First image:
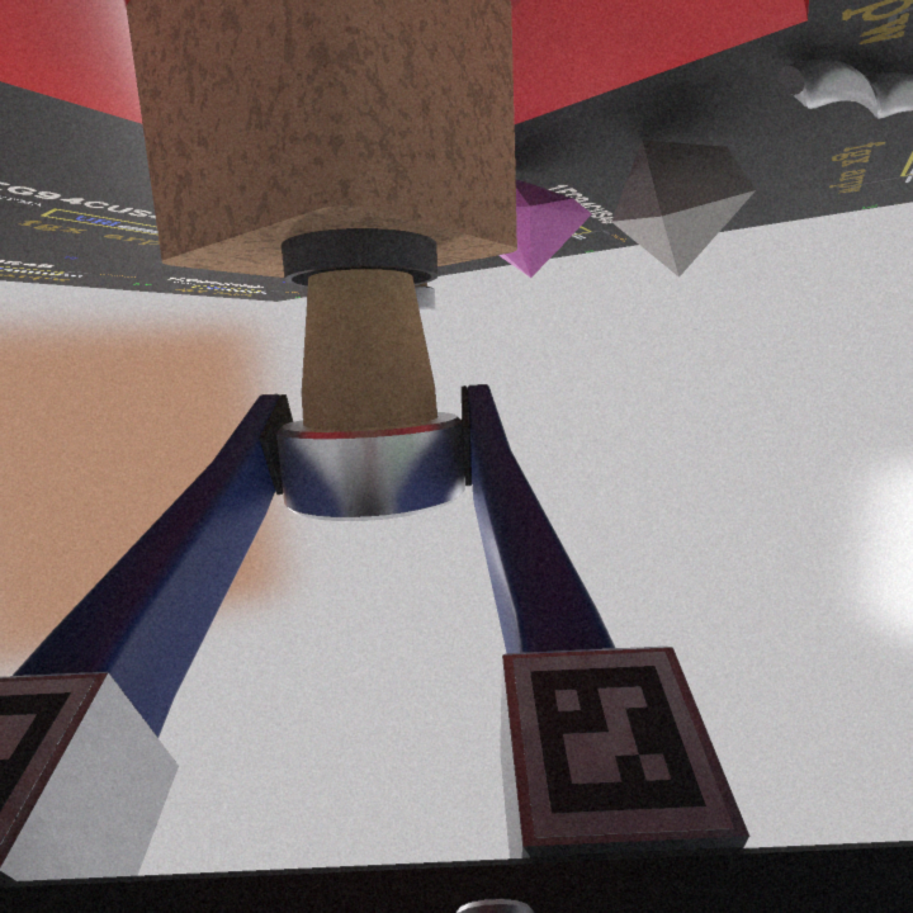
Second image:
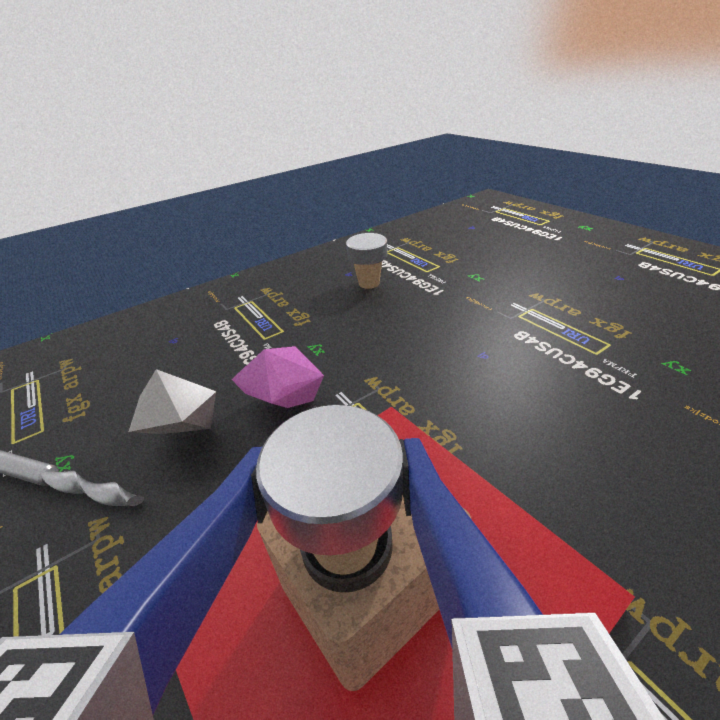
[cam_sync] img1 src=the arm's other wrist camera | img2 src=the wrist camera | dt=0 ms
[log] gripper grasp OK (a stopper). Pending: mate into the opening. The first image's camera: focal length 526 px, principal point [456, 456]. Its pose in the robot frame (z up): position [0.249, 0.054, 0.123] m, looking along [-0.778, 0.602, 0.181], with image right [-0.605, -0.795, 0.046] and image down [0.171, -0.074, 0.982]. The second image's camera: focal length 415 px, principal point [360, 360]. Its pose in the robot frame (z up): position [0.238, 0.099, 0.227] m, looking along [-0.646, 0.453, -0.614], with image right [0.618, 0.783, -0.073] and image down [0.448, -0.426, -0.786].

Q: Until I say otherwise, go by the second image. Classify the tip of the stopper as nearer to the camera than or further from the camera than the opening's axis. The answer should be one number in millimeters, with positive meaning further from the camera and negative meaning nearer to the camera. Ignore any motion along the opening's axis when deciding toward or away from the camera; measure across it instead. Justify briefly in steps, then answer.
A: The second image: tip at [345, 542], opening at [345, 535]
The first image: tip at [361, 278], opening at [363, 279]
Let g be the gap along the axis, d the offset away from the second image's camera, and s the offset to the right in the second image
s ≈ -0.5 mm
In the second image it looks -2.0 mm out along the axis: 0.5 g + 0.87 d = -2.0
In the first image it looks -0.2 mm out along the axis: 0.99 g + 0.14 d + 0.05 s = -0.2
Solving: g = 0.2 mm, d = -2.4 mm
Answer: -2.4
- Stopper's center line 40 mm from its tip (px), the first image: [376, 490]
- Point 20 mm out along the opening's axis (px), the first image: [371, 386]
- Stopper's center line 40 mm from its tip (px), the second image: [329, 456]
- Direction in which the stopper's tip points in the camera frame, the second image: [0.07, 0.78, 0.62]
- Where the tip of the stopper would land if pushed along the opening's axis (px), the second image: [345, 542]
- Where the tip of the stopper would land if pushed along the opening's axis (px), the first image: [361, 277]
